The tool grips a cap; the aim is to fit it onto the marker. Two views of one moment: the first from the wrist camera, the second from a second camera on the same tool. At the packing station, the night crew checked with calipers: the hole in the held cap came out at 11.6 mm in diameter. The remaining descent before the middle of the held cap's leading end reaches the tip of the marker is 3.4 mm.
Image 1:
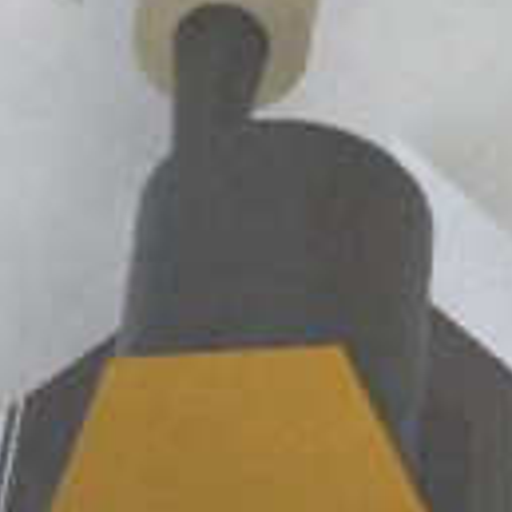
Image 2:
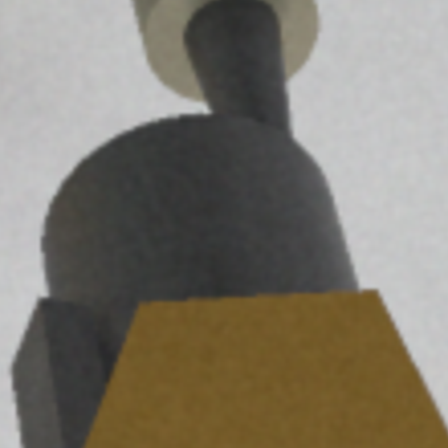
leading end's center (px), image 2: (187,232)
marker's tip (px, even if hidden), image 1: (201,179)
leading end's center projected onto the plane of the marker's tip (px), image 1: (290,180)
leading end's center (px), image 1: (284,225)

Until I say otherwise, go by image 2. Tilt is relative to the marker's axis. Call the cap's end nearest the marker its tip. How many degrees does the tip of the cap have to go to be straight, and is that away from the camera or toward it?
4.1°, toward the camera

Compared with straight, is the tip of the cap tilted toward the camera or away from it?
The tip is tilted 4.1° away from the camera.
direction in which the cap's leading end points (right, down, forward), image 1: [0.11, -0.85, 0.52]
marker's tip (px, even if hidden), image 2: (265,171)

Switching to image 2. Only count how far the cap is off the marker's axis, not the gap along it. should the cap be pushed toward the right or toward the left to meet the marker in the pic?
toward the right

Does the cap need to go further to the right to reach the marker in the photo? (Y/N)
Y
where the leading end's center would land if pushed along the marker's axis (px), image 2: (178,186)
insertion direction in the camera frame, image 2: [-0.15, -0.80, 0.58]

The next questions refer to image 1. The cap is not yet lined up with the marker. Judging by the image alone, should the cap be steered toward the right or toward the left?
Toward the left

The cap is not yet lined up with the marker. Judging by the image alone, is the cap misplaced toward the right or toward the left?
Toward the right
